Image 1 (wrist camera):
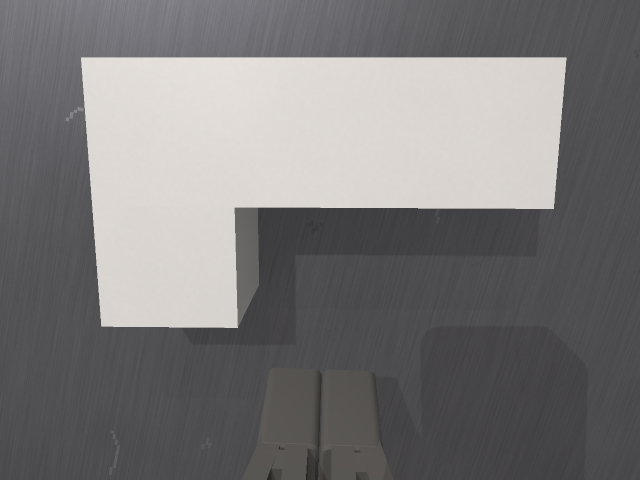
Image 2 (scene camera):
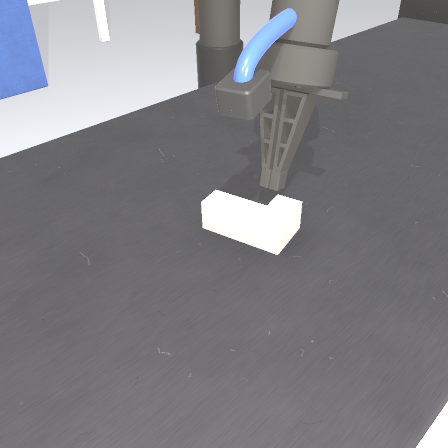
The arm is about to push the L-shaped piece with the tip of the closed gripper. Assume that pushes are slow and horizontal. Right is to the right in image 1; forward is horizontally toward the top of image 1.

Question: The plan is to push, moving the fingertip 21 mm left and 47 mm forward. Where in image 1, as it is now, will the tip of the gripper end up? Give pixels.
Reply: [201, 152]

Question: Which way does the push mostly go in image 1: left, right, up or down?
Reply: up

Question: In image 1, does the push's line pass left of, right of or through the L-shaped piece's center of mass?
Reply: Left of it

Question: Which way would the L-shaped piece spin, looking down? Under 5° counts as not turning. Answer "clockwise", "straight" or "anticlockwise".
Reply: clockwise

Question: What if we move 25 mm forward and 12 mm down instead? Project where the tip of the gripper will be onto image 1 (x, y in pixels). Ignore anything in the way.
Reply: [322, 264]
